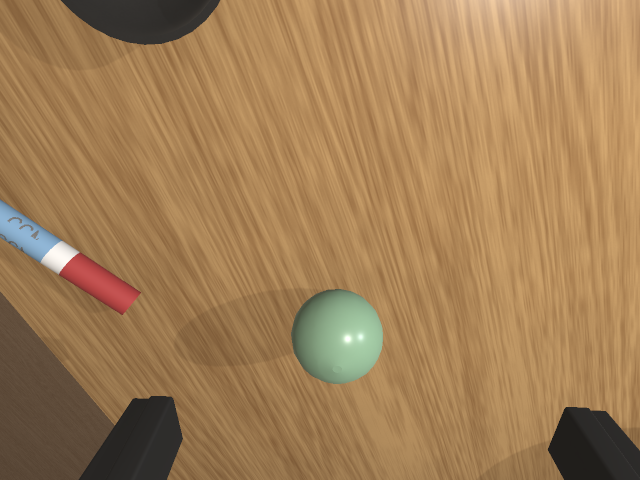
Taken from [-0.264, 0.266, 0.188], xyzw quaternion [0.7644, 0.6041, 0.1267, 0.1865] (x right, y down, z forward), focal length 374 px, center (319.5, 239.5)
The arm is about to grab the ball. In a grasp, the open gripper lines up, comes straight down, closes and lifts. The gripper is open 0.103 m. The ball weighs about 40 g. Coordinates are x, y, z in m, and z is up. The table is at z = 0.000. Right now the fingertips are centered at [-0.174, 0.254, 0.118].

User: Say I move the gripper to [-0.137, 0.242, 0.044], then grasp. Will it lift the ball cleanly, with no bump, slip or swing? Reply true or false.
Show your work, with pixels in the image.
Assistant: Open fingertips: [239, 343] and [447, 348]
Their height above the table: 0.044 m
Way in: clear.
The fingers overlap it by 0.006 m from their tips.
They meet a corner or a slope.
That's too steep for friction to hold.
Answer: false

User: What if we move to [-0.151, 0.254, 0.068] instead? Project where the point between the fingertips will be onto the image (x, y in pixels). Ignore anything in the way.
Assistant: [365, 355]
